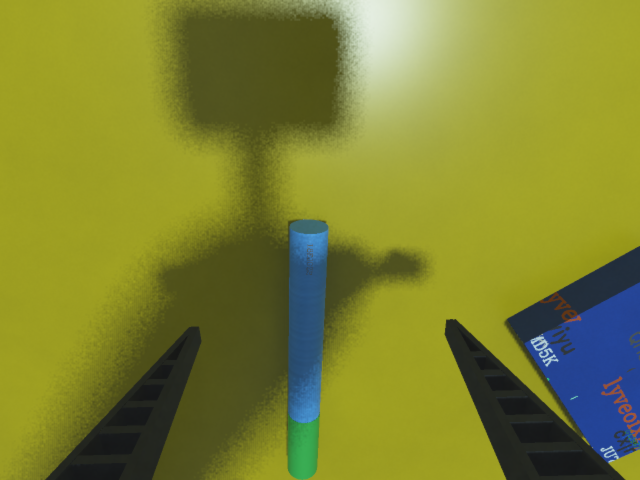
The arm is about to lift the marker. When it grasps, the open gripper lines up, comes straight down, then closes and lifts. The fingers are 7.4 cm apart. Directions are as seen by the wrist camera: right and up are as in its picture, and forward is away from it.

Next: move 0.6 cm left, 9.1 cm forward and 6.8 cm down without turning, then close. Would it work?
Yes.

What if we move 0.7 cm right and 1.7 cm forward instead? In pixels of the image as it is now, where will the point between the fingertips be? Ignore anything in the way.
(342, 320)

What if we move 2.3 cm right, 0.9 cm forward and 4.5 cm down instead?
(395, 465)

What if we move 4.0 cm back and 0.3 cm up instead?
(324, 355)

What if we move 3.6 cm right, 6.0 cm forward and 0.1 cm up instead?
(403, 300)

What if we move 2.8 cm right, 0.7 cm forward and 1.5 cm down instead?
(409, 373)

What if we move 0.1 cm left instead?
(320, 330)

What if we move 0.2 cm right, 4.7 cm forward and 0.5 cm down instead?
(327, 317)
